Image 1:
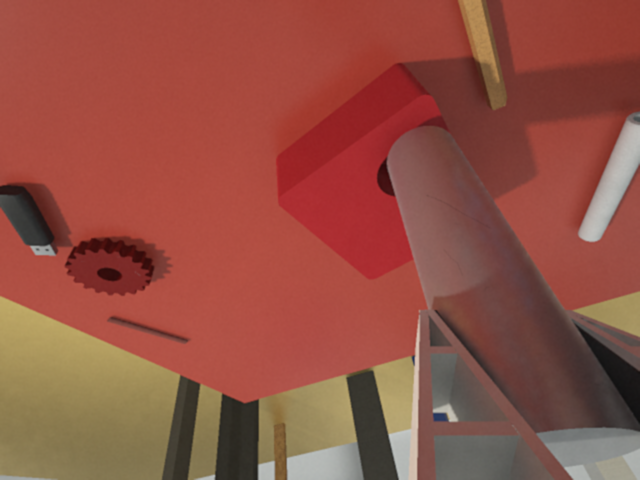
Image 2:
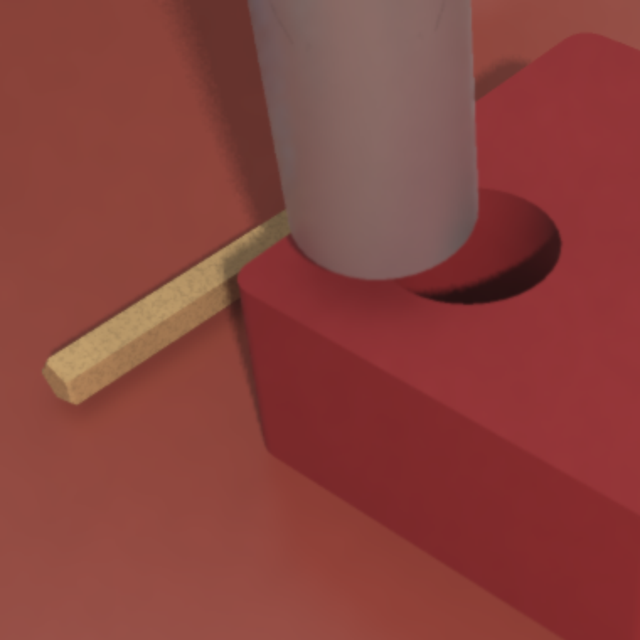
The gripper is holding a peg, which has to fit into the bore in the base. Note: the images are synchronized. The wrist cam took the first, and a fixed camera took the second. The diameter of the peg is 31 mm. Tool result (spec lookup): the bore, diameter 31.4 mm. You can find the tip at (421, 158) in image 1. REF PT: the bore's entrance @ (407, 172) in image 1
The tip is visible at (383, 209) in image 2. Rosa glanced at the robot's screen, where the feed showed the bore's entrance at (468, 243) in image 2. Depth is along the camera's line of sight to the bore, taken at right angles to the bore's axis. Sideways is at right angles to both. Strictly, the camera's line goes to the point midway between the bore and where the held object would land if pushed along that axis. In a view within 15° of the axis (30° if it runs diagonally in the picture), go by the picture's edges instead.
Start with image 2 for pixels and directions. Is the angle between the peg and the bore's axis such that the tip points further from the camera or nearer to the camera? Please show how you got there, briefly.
Tip at (383, 209)
30 mm back along its center line: (367, 62)
If it were straight, that would be at (372, 47)
The difference has a component of 13.7 px nearer to the camera
At about 3.62 px/mm, that's 13.7 / 3.62 = 3.8 mm
Its rear end leans asin(3.8 / 30) = 7° that way, so its tip points further from the camera
Answer: further
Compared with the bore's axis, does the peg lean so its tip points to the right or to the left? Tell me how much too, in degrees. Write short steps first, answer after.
Tip at (383, 209)
30 mm back along its center line: (367, 62)
If it were straight, that would be at (372, 47)
The difference has a component of 5.0 px to the left
At about 6.79 px/mm, that's 5.0 / 6.79 = 0.7 mm
Its rear end leans asin(0.7 / 30) = 1° that way, so its tip points to the right
Answer: right, 1°
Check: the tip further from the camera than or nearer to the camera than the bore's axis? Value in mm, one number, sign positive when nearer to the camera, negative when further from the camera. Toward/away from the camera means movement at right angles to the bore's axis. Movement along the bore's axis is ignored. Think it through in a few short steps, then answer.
Image 2: tip at (383, 209), bore at (468, 243)
Image 1: tip at (421, 158), bore at (407, 172)
Let g be the gap along the axis, d the offset away from image 2's camera, and s the offset to the right in image 2
s ≈ -13.9 mm
In image 2 it looks 5.8 mm out along the axis: 0.78 g + 0.62 d + 0.02 s = 5.8
In image 1 it looks 8.3 mm across the axis (right is positive): 0.72 d - 0.69 s = 8.3
Solving: g = 9.2 mm, d = -1.8 mm
Answer: 1.8
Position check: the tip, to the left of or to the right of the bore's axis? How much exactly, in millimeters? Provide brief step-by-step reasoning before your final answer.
Tip at (383, 209), bore at (468, 243)
Gap along the axis ≈ 9.2 mm
Pushed straight in, it lands at (386, 253)
Its miss has a component of 82.6 px to the left
Scale that way ≈ 5.94 px/mm
Offset = 82.6 / 5.94 = 13.9 mm
Answer: left, 13.9 mm
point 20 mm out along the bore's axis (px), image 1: (420, 197)
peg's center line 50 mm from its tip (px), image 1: (454, 231)
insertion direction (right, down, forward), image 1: [-0.12, -0.72, 0.68]
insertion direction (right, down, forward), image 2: [0.01, 0.71, 0.71]
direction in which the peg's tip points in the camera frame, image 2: [0.03, 0.61, 0.79]
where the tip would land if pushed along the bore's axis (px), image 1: (414, 147)
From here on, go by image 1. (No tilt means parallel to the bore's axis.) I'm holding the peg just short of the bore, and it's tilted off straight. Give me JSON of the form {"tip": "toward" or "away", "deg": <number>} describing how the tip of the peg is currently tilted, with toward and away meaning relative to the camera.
{"tip": "away", "deg": 6}
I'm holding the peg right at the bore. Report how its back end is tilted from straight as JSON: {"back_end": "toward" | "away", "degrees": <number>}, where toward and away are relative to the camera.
{"back_end": "toward", "degrees": 6}
